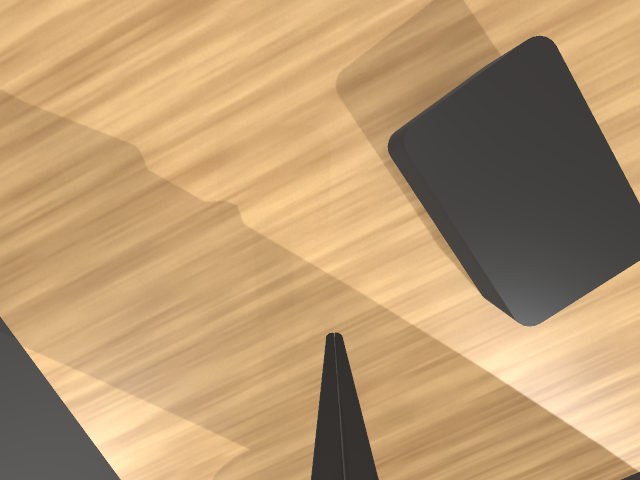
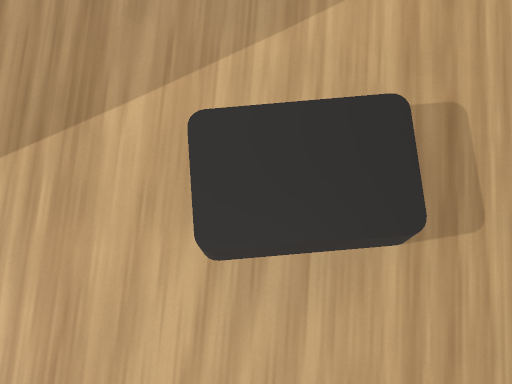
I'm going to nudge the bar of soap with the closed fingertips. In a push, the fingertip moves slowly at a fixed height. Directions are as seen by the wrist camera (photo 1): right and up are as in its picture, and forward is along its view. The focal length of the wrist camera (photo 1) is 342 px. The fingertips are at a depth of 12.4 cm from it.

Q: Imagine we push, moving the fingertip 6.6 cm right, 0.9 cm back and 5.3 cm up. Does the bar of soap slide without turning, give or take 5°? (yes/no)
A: yes

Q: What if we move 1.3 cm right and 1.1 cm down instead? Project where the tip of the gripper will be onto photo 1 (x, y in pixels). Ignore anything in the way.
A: (369, 366)

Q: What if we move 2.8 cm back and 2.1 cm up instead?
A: (338, 288)

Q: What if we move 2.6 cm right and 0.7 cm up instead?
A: (404, 314)
